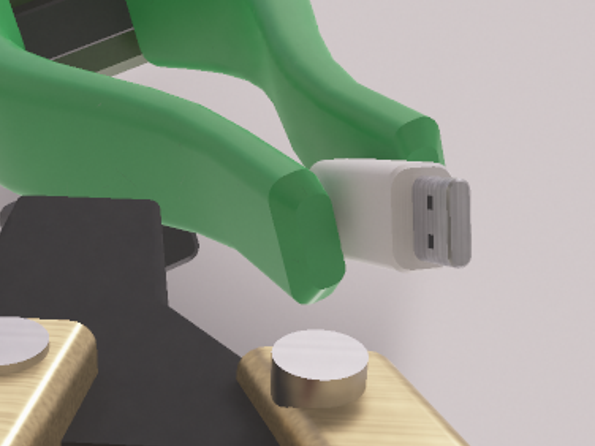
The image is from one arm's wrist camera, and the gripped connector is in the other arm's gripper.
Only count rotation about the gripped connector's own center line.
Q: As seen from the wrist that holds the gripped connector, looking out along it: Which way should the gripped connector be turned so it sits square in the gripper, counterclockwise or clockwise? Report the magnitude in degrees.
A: Clockwise, 18 deg
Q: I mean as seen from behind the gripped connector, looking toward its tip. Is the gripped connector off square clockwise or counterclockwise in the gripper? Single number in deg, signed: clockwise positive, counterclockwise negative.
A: -18
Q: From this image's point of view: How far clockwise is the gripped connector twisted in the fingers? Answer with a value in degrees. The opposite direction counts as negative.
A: +18
